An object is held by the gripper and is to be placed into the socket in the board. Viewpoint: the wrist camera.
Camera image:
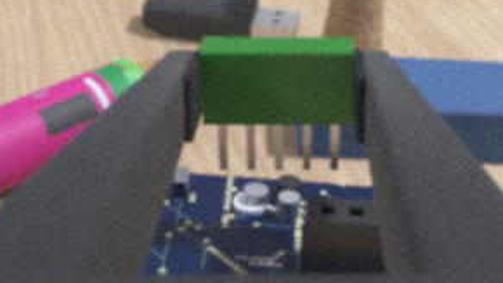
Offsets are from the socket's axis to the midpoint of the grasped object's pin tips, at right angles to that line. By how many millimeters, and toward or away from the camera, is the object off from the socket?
7 mm away from the camera.
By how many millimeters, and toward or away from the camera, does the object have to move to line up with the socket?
7 mm toward the camera.
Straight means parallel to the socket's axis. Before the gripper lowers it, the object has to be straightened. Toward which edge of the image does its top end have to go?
Right
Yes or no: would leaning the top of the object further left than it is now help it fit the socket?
no
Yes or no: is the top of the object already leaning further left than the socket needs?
yes
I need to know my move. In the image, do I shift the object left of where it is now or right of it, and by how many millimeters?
Right of it, 20 mm
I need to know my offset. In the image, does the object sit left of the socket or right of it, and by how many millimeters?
Left of it, 20 mm
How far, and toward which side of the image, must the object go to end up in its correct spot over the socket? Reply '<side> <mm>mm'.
right 20mm
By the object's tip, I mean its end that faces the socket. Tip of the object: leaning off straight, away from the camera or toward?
Away
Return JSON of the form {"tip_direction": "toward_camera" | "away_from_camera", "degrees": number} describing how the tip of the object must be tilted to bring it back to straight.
{"tip_direction": "toward_camera", "degrees": 3}
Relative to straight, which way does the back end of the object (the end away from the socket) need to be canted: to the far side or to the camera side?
Far side
